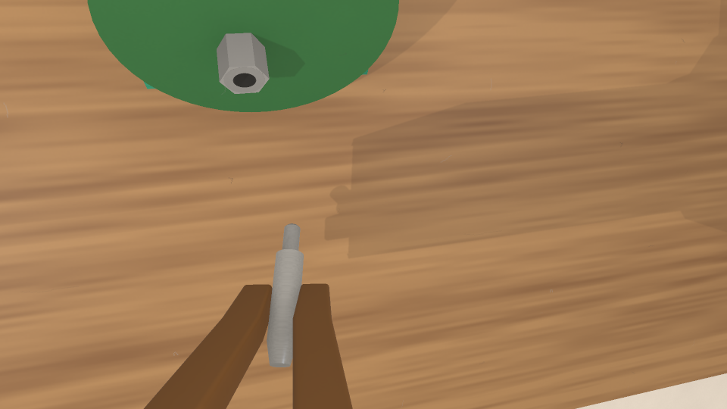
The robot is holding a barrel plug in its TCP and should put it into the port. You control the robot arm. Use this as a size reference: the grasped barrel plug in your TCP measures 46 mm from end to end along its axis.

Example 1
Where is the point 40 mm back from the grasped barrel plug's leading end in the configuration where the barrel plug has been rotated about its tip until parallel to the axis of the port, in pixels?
(309, 344)
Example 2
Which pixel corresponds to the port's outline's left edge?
(233, 81)
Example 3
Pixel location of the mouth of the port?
(244, 80)
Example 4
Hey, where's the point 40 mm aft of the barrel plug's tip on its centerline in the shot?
(281, 343)
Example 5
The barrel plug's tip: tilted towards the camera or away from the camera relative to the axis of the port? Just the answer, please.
Away
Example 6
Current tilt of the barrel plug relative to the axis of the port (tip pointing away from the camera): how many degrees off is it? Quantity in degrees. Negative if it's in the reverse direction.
10
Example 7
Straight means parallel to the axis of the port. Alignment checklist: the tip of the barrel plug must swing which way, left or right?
left
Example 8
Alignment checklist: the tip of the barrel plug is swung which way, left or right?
right
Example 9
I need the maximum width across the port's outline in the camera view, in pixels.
23 px
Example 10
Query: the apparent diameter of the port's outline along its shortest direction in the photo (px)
14 px
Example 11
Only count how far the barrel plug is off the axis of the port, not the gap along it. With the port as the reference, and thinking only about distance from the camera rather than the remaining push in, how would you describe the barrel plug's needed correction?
Closer to the camera
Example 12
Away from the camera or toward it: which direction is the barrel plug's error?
Away from the camera.
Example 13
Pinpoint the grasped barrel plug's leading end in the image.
(292, 226)
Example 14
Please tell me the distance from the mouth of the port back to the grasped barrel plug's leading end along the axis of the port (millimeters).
28.7 mm
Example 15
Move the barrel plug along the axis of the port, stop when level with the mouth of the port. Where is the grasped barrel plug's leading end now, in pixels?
(282, 153)
